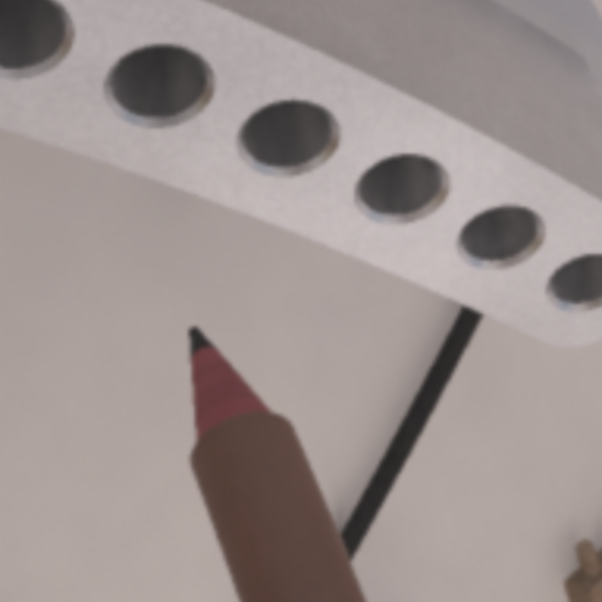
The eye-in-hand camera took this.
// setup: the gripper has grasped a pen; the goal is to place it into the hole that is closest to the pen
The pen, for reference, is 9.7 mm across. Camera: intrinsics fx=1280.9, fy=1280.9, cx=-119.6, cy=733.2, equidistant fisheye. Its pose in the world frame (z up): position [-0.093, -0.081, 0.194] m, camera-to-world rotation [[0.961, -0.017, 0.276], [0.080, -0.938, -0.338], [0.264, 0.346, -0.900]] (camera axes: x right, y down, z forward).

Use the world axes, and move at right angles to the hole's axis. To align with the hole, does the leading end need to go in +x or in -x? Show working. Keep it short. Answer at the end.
Move right ≈ 1.4 mm, along [0.84, 0.28, 0.47]
Move away from the camera ≈ -5.1 mm, along [0.54, -0.61, -0.59]
x: 1.4 × 0.84 + -5.1 × 0.54 = -1.6 mm
So: -x
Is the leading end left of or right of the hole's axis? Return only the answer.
left
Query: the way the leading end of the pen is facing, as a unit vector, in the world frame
[0.00, 0.65, -0.76]
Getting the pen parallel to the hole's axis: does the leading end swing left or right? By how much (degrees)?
10° right
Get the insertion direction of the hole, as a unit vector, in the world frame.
[0.12, 0.74, -0.66]
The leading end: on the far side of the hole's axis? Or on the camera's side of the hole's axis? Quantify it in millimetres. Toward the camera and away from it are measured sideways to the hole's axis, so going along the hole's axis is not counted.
5.1 mm to the far side
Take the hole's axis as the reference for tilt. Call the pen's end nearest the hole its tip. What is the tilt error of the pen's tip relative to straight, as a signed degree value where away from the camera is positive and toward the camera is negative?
+3°
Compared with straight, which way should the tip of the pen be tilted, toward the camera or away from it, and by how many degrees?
Toward the camera, 3°
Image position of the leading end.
[193, 330]
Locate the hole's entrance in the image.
[159, 87]
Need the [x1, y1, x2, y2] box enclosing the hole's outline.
[111, 49, 207, 122]
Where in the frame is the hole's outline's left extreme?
[112, 95]
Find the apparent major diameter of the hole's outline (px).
97
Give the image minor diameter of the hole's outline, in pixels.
72
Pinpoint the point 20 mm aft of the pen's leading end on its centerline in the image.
[262, 496]
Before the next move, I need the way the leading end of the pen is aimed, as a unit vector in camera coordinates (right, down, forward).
[-0.15, -0.87, 0.47]
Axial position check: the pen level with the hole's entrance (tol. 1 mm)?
no
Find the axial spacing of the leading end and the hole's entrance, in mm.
29.4
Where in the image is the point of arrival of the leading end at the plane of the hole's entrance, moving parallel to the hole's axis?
[154, 124]
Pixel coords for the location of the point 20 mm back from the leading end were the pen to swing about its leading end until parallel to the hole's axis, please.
[222, 511]
